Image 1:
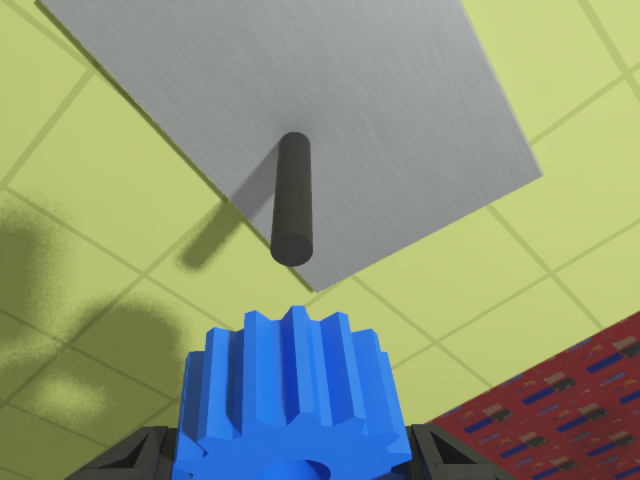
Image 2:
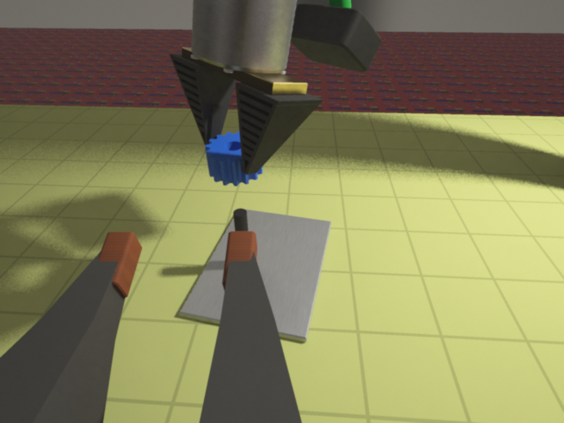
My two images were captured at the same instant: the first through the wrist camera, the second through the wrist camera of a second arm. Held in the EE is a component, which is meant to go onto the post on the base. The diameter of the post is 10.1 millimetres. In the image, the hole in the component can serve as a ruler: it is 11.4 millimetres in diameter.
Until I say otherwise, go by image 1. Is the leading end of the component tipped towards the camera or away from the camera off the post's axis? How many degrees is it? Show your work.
If it were straight, the component would be seen about 52° from end-on
It's seen about 55° from end-on
Its back end leans 55 - 52 = 3° away from the camera, so its leading end points towards the camera
So: 3° towards
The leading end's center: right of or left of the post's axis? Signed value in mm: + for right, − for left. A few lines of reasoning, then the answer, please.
Leading end at (287, 374), post at (291, 250)
Gap along the axis ≈ 35.6 mm
Pushed straight on, it lands at (291, 250)
Its miss has a component of 0.2 px left
Scale that way ≈ 4.29 px/mm
Offset = 0.2 / 4.29 = 0.0 mm
So: 0.0
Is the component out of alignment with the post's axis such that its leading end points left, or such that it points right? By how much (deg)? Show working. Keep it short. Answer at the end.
Leading end at (287, 374)
10 mm back along its center line: (290, 425)
If it were straight, that would be at (286, 423)
The difference has a component of 4.5 px right
At about 6.12 px/mm, that's 4.5 / 6.12 = 0.7 mm
Its back end leans asin(0.7 / 10) = 4° that way, so its leading end points left
So: 4° left
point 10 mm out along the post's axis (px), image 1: (290, 278)
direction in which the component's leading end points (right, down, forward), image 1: [-0.10, -0.65, 0.75]
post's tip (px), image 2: (240, 212)
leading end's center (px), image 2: (236, 169)
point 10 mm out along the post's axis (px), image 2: (239, 201)
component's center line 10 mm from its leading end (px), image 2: (234, 157)
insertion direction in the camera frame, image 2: [0.00, 0.80, 0.59]
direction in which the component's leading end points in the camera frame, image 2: [0.00, 0.74, 0.67]
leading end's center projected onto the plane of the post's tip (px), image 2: (239, 212)
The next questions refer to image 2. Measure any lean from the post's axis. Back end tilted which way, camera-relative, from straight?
Toward the camera.
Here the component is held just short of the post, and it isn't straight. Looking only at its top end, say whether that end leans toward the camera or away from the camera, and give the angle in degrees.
Toward the camera, 5°
